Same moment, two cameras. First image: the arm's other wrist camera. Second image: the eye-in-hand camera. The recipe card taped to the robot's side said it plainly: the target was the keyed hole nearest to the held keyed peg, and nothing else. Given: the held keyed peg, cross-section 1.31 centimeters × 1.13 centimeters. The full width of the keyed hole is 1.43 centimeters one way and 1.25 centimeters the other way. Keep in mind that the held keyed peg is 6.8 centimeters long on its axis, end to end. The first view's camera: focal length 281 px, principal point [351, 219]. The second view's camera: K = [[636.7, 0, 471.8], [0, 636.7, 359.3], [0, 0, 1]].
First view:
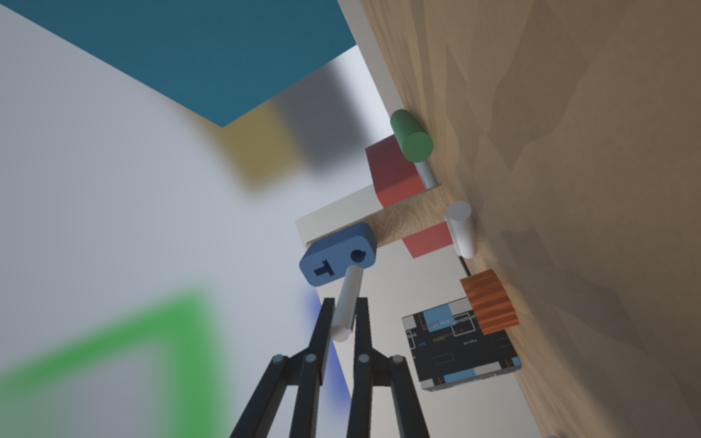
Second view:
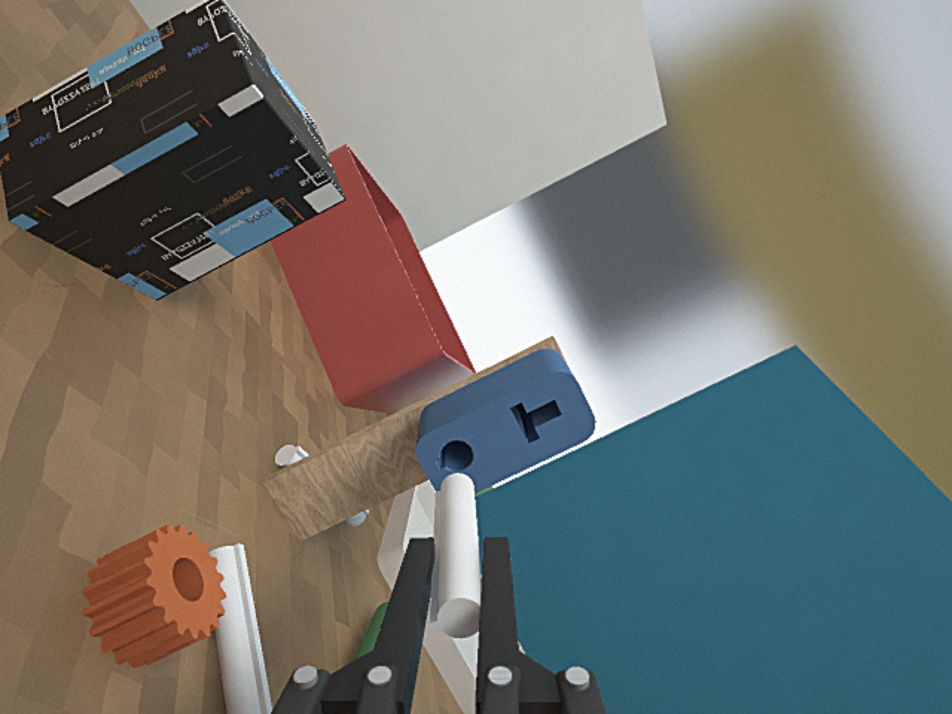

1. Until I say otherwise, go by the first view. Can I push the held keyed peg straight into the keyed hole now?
Not yet. Turn the held keyed peg 6° anticlockwise, as seen from its back end. Then push it straight in.
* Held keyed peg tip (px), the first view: [354, 271]
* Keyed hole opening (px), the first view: [357, 256]
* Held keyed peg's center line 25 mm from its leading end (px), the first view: [349, 289]
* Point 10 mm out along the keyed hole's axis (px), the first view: [356, 261]
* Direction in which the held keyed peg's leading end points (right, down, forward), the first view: [0.13, -0.32, 0.94]
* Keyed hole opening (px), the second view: [456, 456]
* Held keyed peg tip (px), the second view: [457, 488]
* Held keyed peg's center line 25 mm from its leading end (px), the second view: [458, 525]
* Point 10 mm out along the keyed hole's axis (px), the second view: [456, 467]
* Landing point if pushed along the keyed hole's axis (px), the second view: [456, 456]
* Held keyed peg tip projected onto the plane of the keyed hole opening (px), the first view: [357, 256]
